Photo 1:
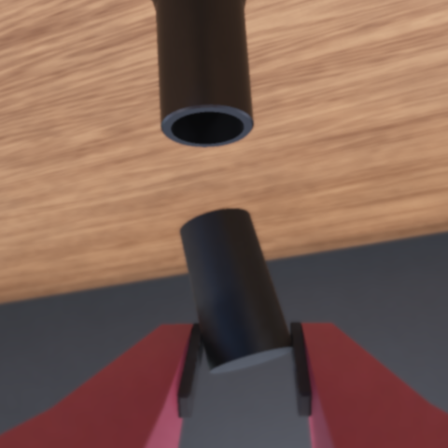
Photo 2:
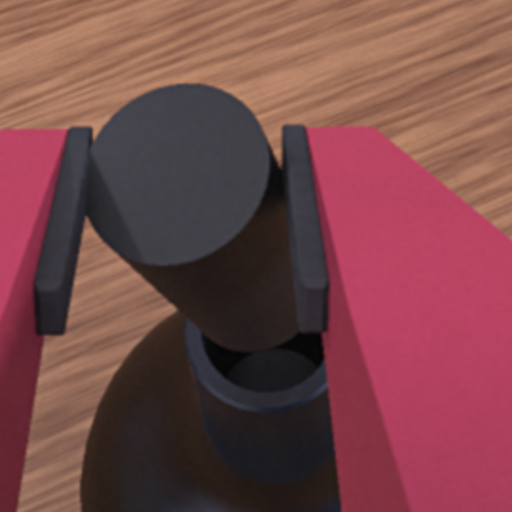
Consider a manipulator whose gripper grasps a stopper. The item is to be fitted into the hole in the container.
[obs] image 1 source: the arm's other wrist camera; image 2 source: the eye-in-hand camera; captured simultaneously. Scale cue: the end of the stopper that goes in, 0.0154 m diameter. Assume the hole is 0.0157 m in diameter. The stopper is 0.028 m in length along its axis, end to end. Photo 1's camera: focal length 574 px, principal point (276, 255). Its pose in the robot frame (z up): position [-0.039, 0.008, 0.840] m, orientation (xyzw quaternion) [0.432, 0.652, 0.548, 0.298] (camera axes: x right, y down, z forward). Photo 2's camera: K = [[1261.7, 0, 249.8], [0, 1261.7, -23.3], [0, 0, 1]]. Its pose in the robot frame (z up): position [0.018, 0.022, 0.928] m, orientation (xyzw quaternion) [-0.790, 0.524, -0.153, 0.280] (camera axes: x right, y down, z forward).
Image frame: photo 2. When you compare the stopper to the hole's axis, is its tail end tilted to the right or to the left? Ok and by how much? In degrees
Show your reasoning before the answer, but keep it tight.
Tip at (253, 280)
20 mm back along its center line: (200, 206)
If it were straight, that would be at (242, 187)
The difference has a component of 44.2 px to the left
At about 11.29 px/mm, that's 44.2 / 11.29 = 3.9 mm
Its tail end leans asin(3.9 / 20) = 11° that way, so its tip points to the right
Answer: Left, 11°
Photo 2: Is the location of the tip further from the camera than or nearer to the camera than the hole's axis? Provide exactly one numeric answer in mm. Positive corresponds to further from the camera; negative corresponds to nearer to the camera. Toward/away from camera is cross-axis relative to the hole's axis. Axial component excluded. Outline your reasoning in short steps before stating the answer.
Photo 2: tip at (253, 280), hole at (266, 326)
Photo 1: tip at (215, 224), hole at (207, 128)
Let g be the gap along the axis, d the offset away from photo 2's camera, and s the offset to the right in photo 2
s ≈ -0.9 mm
In photo 2 it looks 4.6 mm out along the axis: 0.37 g + 0.93 d + 0.01 s = 4.6
In photo 1 it looks 18.6 mm out along the axis: 0.9 g + 0.43 d + 0.06 s = 18.6
Solving: g = 22.7 mm, d = -4.1 mm
Answer: -4.1
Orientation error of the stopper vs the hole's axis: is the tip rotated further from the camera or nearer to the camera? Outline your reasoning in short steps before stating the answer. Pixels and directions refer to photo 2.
Tip at (253, 280)
20 mm back along its center line: (200, 206)
If it were straight, that would be at (242, 187)
The difference has a component of 11.3 px nearer to the camera
At about 10.15 px/mm, that's 11.3 / 10.15 = 1.1 mm
Its tail end leans asin(1.1 / 20) = 3° that way, so its tip points further from the camera
Answer: Further
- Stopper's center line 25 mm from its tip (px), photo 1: (248, 345)
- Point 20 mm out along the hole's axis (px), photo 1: (213, 217)
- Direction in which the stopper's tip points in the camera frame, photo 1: [-0.27, -0.92, 0.28]
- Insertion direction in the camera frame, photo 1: [-0.08, -0.97, 0.22]
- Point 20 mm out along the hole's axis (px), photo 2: (259, 253)
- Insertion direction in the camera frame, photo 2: [0.05, 0.60, 0.80]
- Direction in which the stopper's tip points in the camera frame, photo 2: [0.24, 0.52, 0.82]
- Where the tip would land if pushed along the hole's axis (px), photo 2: (263, 360)
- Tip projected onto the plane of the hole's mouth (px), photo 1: (208, 120)
